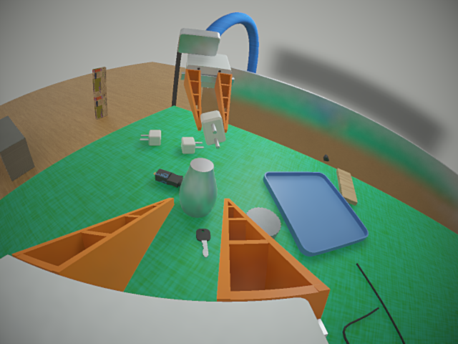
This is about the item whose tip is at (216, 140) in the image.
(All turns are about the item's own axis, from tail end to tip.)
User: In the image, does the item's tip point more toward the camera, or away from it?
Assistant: Toward
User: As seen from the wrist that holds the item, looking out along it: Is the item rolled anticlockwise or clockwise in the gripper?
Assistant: Clockwise
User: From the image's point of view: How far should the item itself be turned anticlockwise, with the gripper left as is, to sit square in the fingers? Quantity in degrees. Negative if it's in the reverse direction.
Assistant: -19
